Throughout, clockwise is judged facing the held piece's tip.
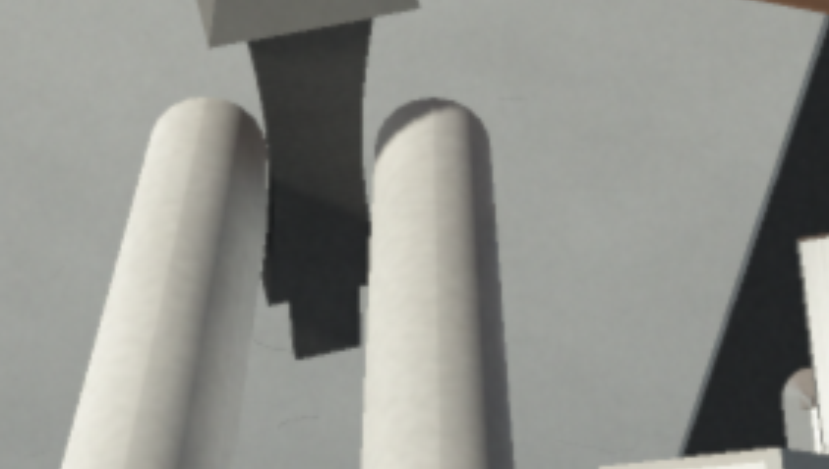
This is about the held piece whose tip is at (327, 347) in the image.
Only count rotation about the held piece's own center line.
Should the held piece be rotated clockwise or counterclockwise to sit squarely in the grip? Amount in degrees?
14° counterclockwise
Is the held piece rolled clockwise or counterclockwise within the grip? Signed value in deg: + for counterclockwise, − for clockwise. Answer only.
-14
